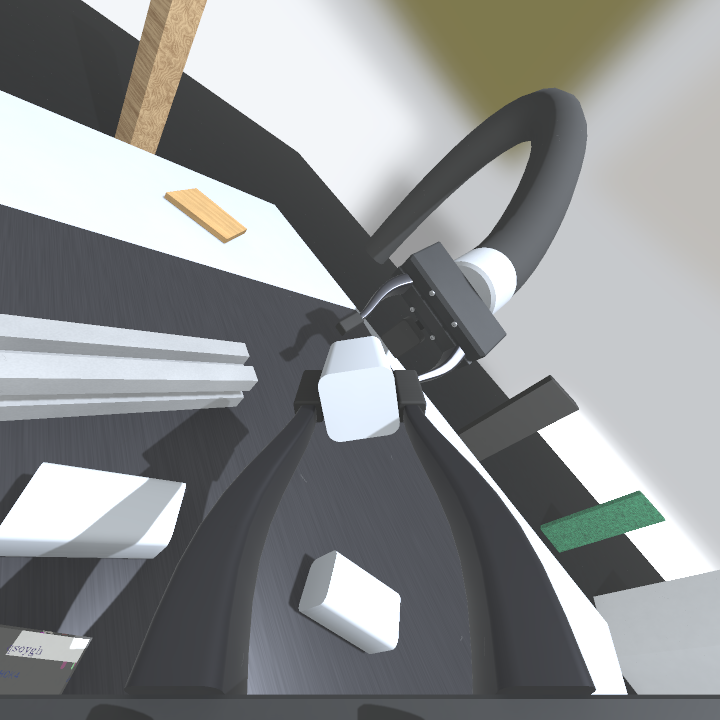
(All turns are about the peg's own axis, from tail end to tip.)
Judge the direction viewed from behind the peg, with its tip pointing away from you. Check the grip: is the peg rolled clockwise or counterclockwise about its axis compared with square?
Counterclockwise
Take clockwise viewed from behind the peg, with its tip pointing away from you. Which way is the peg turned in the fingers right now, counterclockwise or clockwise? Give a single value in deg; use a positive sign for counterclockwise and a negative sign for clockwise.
8.6
